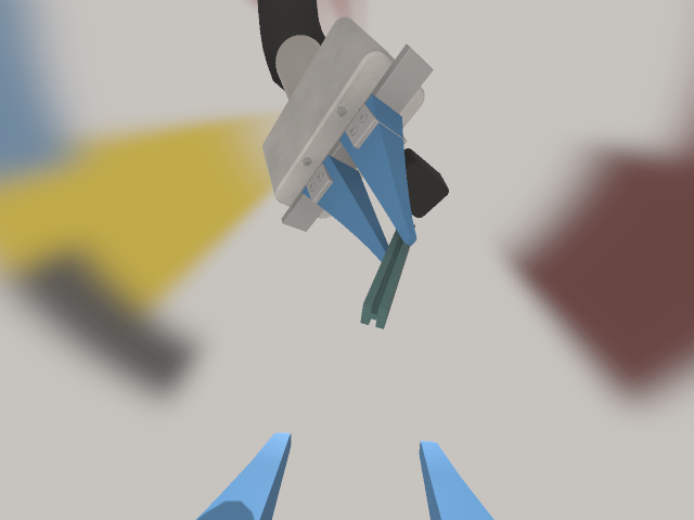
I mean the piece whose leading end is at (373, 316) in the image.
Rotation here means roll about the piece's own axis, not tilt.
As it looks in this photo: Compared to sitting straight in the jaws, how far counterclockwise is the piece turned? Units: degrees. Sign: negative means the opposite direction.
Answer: 31.5
